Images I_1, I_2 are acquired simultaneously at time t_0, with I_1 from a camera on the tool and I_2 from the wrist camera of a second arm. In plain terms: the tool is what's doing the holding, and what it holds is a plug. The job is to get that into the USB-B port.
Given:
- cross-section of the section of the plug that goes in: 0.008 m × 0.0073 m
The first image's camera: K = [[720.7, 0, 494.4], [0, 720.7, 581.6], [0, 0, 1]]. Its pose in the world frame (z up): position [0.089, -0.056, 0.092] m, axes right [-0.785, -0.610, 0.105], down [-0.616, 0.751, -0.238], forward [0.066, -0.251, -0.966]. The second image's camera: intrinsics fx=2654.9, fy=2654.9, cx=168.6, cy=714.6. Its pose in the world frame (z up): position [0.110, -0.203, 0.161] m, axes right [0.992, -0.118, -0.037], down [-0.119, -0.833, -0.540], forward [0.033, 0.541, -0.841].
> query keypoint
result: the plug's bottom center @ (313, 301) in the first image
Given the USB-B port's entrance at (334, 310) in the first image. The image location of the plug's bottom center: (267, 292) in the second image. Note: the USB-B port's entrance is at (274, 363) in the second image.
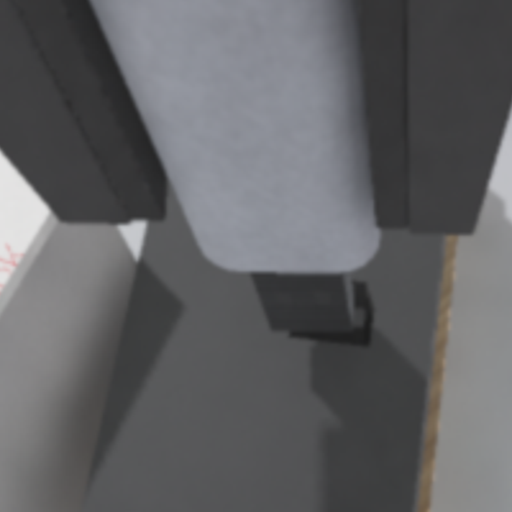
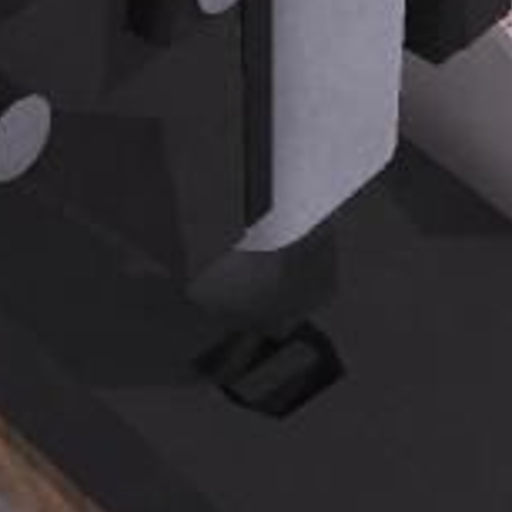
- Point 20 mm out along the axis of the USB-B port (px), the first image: (306, 161)
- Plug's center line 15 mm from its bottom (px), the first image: (284, 187)
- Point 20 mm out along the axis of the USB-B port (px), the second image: (273, 151)
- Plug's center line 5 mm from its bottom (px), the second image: (267, 239)
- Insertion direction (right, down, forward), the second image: [0.04, 0.54, 0.84]
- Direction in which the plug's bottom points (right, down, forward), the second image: [0.02, 0.55, 0.84]
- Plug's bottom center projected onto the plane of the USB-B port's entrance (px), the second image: (267, 335)
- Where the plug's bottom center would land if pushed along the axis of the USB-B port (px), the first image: (318, 326)
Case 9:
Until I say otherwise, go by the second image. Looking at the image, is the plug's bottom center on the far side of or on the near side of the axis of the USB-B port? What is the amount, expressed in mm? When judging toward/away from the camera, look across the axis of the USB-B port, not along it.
3 mm to the far side
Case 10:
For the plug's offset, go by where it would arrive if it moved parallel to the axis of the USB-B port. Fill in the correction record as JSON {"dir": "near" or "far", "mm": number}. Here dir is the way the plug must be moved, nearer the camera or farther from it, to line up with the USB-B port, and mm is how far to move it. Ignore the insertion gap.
{"dir": "near", "mm": 3}
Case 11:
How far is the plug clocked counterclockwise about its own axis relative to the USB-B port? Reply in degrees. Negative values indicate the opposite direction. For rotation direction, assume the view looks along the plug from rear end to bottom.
7
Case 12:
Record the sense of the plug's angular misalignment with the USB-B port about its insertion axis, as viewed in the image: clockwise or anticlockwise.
anticlockwise
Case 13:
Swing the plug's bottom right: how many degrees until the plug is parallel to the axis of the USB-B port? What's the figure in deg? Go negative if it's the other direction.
1
